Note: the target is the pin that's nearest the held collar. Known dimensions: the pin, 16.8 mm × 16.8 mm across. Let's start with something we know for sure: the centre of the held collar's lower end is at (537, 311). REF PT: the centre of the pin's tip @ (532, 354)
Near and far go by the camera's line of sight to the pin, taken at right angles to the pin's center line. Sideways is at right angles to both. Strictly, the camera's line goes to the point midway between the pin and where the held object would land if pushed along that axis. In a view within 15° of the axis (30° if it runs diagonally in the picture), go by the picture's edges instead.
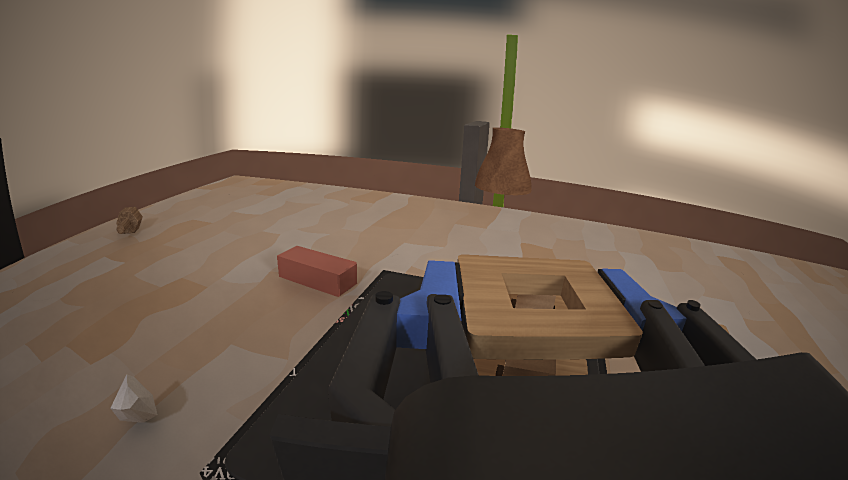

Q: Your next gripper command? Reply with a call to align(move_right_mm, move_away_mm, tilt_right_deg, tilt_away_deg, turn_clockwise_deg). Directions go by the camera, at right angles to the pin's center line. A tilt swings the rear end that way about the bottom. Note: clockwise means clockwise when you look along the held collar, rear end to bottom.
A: align(1.4, 0.7, 0, 0, 15)

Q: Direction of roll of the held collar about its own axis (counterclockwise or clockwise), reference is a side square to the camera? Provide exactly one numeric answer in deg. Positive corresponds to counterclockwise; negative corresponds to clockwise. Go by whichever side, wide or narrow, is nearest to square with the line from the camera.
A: 19.2
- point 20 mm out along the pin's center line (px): (543, 304)
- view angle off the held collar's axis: 60.2°
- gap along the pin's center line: 17.3 mm
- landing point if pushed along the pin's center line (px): (527, 355)
